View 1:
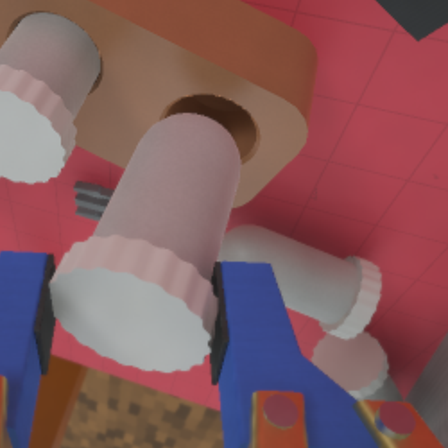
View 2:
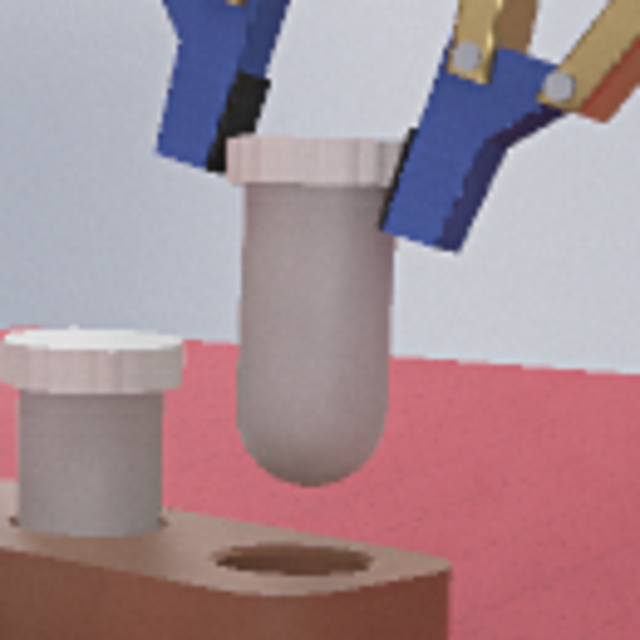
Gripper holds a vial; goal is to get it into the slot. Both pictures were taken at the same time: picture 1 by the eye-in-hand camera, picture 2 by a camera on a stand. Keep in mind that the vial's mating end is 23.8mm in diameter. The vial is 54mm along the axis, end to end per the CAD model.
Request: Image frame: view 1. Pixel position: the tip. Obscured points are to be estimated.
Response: x=198, y=135
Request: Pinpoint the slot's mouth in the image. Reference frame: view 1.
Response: x=208, y=134
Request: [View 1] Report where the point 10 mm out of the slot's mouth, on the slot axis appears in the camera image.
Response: x=199, y=161
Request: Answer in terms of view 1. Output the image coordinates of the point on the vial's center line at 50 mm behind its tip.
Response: x=132, y=306
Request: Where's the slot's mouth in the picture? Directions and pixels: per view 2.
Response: x=293, y=559
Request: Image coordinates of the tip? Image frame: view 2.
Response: x=308, y=485
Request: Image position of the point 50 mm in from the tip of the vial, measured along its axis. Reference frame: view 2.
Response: x=322, y=165
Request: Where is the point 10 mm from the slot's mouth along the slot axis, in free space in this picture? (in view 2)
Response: x=295, y=496
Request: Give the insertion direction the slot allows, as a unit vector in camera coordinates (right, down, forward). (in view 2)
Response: [-0.01, 0.98, 0.21]
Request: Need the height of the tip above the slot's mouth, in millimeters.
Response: 10.3 mm
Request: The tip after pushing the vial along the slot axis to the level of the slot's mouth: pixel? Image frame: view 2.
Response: x=305, y=550
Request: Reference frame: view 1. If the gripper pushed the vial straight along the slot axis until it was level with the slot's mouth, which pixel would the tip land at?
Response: x=207, y=107
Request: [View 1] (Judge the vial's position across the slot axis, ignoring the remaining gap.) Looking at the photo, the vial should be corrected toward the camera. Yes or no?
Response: No
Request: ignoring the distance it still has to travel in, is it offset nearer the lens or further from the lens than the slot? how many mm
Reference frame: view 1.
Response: nearer the lens, 8.7 mm
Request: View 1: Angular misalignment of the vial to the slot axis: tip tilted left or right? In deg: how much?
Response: Right, 2.0°
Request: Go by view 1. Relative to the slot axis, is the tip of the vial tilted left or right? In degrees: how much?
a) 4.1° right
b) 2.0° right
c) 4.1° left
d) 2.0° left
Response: b
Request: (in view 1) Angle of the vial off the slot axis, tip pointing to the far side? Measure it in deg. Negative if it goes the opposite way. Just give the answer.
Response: 5.1
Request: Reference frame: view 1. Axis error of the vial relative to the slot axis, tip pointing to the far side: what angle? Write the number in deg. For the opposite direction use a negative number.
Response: 5.1
